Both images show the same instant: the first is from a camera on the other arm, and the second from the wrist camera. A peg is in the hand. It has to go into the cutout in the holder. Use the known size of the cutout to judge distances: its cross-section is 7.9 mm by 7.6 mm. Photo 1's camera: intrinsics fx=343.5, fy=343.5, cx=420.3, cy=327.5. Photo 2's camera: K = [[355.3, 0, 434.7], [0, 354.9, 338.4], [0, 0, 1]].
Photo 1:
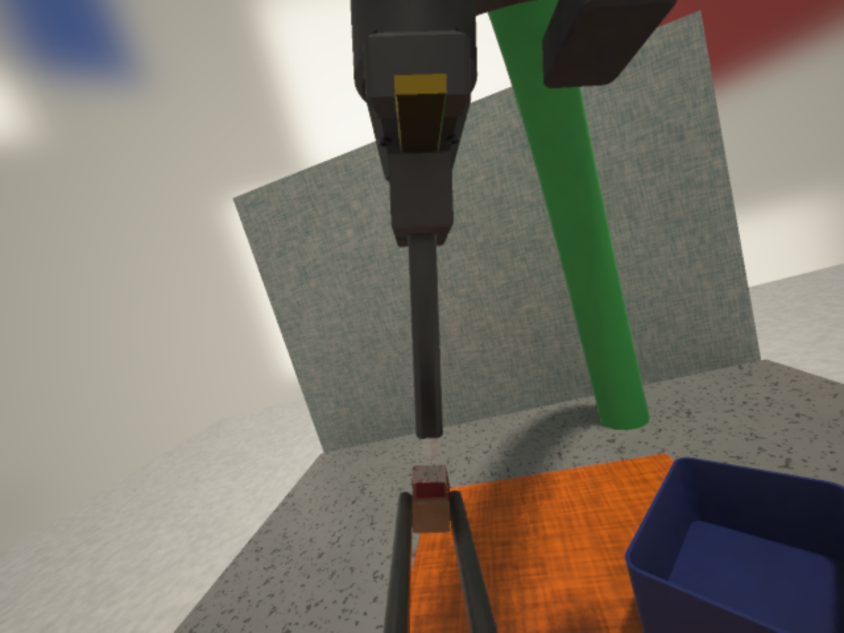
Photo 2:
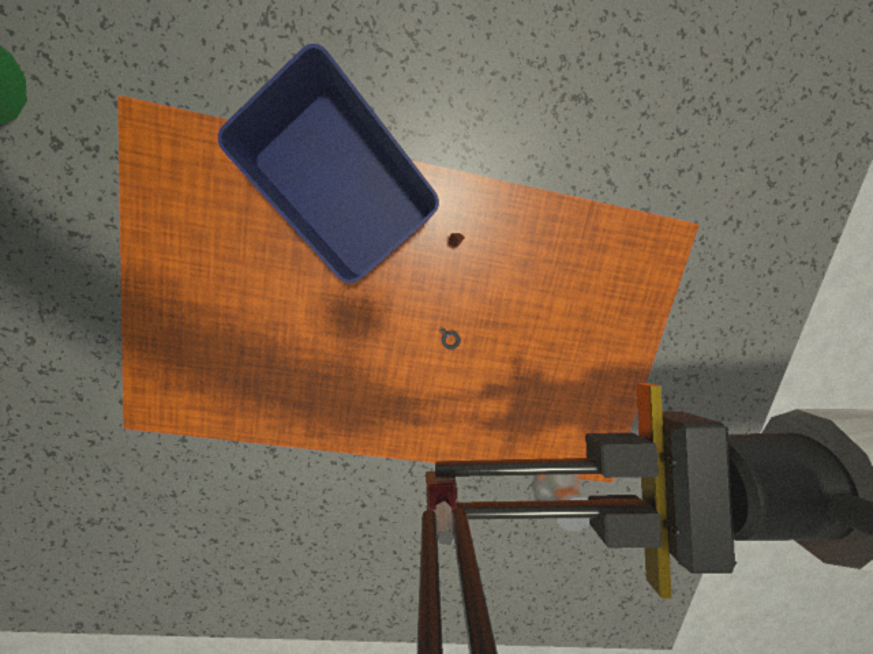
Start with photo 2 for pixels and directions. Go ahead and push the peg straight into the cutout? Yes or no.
No. Roll the peg 25° clockwise, as seen from its tail end. Then guide it straight in.
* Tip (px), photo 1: [429, 456]
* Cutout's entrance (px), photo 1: [429, 473]
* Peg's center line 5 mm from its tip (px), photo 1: [429, 445]
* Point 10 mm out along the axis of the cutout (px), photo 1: [429, 451]
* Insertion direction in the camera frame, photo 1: [0.02, 1.00, 0.08]
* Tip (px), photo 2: [443, 508]
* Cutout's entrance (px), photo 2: [442, 502]
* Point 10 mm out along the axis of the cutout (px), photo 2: [443, 511]
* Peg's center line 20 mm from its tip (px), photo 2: [445, 530]
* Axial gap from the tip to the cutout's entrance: 0.79 cm
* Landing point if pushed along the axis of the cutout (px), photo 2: [442, 501]
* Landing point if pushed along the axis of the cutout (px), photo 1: [430, 473]
